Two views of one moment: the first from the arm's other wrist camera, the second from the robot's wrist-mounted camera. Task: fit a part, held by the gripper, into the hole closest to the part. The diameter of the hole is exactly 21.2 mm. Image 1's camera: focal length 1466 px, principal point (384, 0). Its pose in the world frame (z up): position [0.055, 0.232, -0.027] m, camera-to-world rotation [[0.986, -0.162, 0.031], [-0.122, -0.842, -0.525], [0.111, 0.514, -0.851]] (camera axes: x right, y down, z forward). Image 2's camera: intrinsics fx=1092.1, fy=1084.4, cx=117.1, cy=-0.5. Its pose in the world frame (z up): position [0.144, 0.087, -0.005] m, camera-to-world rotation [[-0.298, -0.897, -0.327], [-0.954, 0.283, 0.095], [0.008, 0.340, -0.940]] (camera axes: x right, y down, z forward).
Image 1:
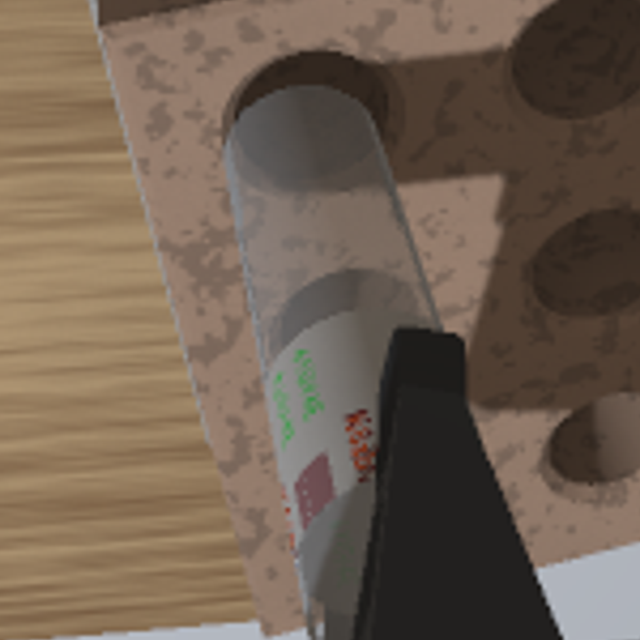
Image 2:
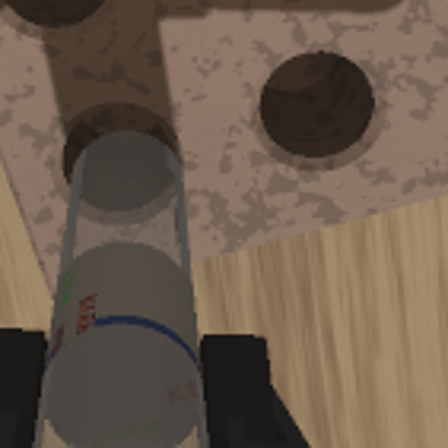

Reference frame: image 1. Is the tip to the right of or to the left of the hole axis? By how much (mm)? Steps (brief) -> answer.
Tip at (300, 146), hole at (314, 124)
Gap along the axis ≈ 2.4 mm
Pushed straight in, it lands at (297, 135)
Its miss has a component of 18.9 px left
Scale that way ≈ 7.48 px/mm
Offset = 18.9 / 7.48 = 2.5 mm
Final answer: Left, 2.5 mm

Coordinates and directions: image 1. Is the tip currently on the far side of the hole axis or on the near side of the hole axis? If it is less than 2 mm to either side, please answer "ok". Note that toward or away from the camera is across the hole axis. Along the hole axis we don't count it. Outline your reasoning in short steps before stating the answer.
Image 1: tip at (300, 146), hole at (314, 124)
Image 2: tip at (127, 180), hole at (117, 165)
Let g be the gap along the axis, d the offset away from image 1's camera, and s the offset to the right in image 1
s ≈ -2.5 mm
In image 1 it looks 2.2 mm out along the axis: 0.59 g + 0.81 d + 0.01 s = 2.2
In image 2 it looks 2.0 mm across the axis (right is positive): 0.92 d - 0.39 s = 2.0
Solving: g = 2.2 mm, d = 1.1 mm
Final answer: ok
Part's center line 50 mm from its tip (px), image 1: (372, 425)
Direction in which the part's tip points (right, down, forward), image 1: [-0.20, -0.50, 0.84]
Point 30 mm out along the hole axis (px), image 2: (114, 241)
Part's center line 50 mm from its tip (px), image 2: (123, 328)
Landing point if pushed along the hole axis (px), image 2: (127, 175)
